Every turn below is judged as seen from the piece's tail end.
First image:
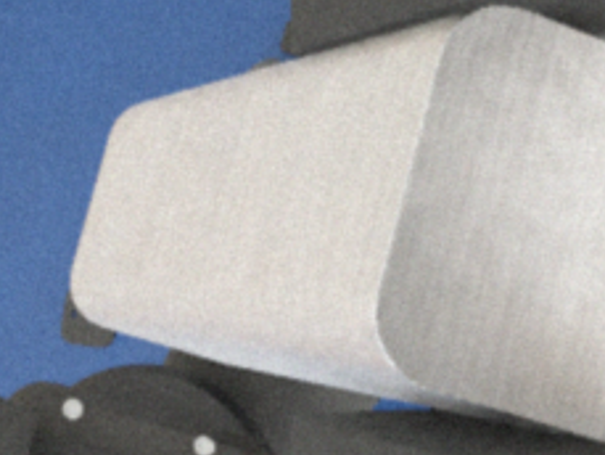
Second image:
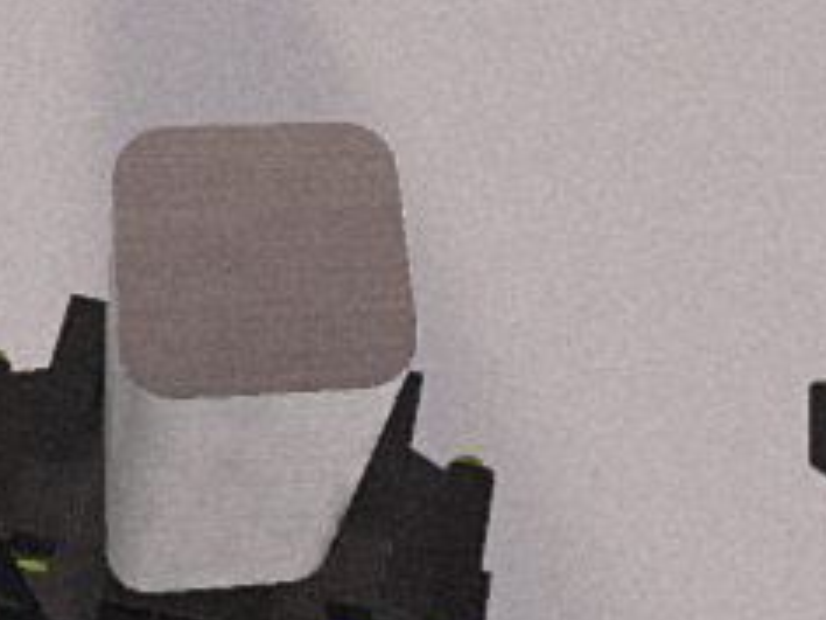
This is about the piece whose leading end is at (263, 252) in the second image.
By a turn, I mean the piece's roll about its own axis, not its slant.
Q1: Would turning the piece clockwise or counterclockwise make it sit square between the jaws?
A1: counterclockwise
